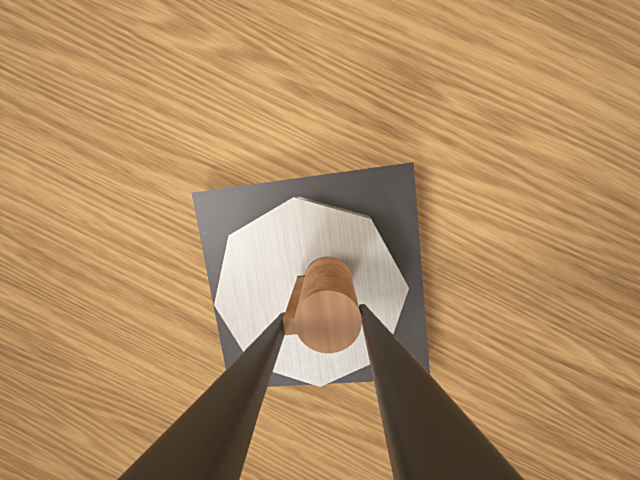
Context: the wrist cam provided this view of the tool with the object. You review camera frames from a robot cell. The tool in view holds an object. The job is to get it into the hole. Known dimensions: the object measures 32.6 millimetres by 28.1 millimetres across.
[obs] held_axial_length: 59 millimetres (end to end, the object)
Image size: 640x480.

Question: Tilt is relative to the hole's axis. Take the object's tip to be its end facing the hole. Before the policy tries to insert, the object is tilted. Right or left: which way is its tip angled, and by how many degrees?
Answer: Left, 5 degrees

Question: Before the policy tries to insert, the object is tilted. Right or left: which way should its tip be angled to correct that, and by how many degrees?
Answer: Right, 5 degrees

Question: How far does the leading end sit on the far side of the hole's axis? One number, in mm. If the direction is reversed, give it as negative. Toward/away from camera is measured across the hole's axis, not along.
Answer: -0.8

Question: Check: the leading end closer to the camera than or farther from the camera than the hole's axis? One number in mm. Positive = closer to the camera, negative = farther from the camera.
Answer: 0.8

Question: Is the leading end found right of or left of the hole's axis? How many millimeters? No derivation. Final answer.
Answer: 0.2 mm right

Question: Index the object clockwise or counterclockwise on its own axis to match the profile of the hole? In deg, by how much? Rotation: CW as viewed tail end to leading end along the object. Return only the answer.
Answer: 0 degrees
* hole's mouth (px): (327, 279)
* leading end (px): (328, 279)
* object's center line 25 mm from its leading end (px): (328, 293)
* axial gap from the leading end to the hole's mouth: 2.8 mm
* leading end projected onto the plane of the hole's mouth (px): (328, 277)
